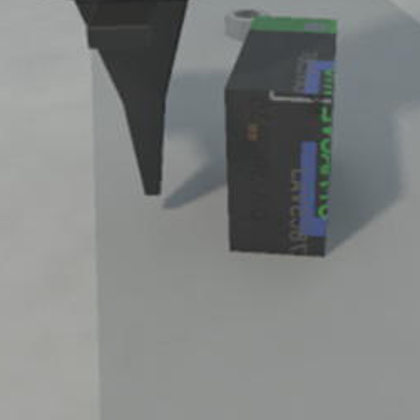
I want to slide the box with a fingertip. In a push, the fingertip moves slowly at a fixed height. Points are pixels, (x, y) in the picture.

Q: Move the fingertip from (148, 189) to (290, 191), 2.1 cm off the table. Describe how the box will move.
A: It slides, and turns counterclockwise by about 35° (seen from above).
